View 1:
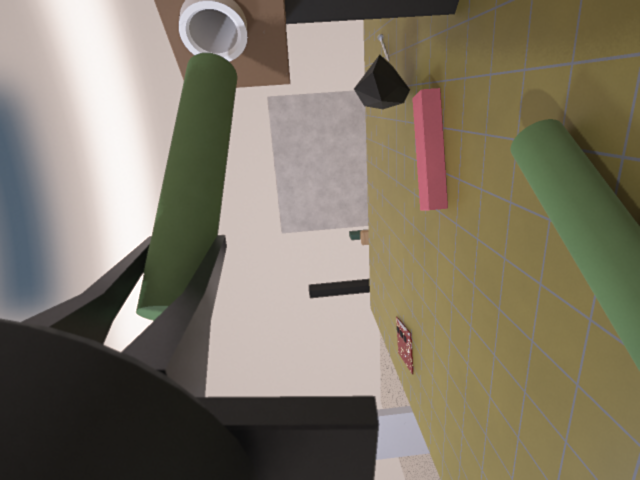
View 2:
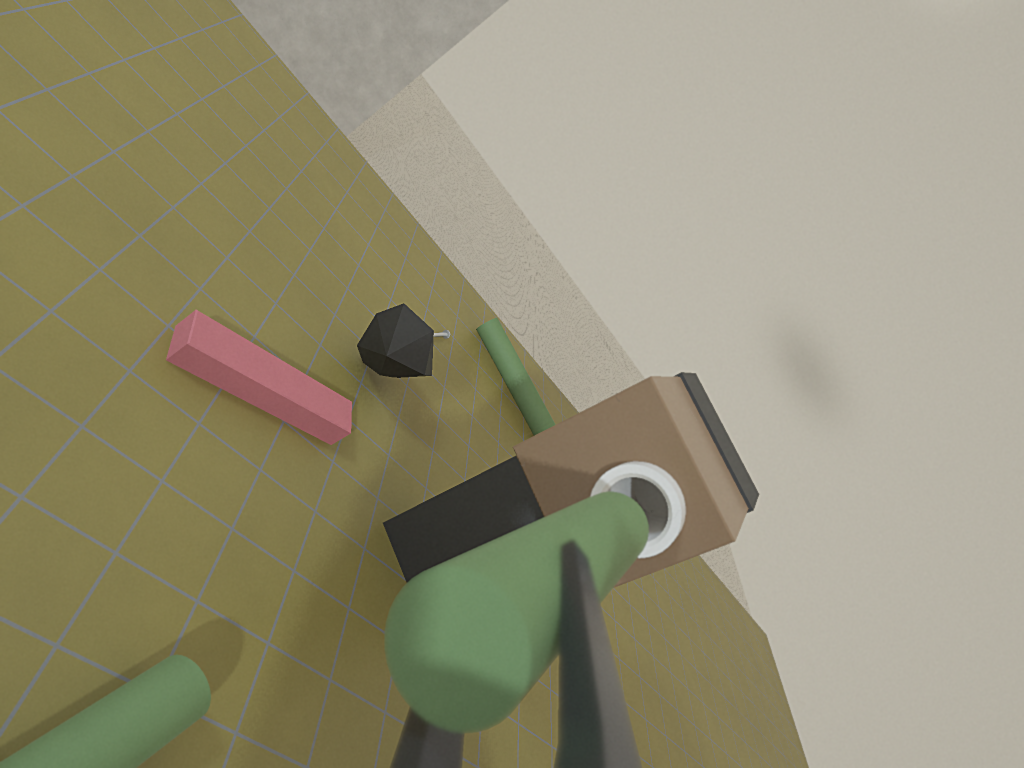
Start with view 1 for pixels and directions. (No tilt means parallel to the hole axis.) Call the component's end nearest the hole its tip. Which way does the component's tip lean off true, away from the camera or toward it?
Toward

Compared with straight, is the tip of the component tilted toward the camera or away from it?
The tip is tilted 3° toward the camera.

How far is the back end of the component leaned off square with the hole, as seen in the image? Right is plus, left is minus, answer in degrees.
-5°

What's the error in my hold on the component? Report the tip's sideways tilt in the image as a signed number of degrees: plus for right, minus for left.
5°
